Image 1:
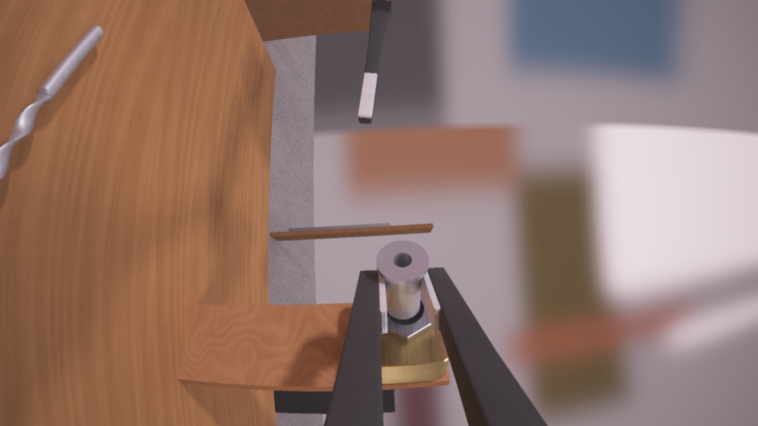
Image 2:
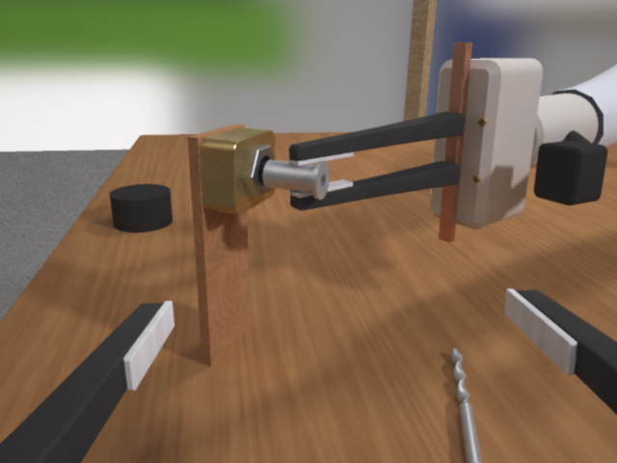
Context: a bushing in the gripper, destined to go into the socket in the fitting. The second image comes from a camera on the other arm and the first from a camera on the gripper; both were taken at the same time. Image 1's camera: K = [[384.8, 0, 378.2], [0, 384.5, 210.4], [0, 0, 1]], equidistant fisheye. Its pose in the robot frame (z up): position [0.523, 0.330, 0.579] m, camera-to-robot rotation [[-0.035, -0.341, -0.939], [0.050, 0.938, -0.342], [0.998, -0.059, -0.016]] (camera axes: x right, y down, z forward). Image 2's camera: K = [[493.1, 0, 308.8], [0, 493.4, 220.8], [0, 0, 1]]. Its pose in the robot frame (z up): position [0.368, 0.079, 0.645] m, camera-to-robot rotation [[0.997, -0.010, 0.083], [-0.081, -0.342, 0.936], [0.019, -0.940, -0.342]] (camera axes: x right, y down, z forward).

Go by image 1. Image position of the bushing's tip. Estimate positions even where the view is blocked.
[403, 305]
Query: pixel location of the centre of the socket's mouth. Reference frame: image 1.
[405, 308]
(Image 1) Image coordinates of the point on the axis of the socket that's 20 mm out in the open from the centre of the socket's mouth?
[405, 279]
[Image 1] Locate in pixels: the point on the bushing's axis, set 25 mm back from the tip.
[402, 266]
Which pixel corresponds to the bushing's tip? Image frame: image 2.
[269, 173]
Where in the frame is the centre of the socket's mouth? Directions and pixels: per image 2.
[265, 171]
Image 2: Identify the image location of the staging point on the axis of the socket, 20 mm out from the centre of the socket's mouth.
[302, 175]
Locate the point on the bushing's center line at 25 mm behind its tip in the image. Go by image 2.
[316, 179]
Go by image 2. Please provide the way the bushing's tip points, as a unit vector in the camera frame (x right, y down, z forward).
[-0.92, -0.15, 0.35]
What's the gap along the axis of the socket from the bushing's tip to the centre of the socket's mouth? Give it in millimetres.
2.3 mm
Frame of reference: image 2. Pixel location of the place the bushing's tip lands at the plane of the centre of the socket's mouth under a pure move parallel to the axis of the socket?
[264, 173]
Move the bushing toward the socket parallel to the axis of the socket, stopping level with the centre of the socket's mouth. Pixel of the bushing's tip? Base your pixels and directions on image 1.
[403, 308]
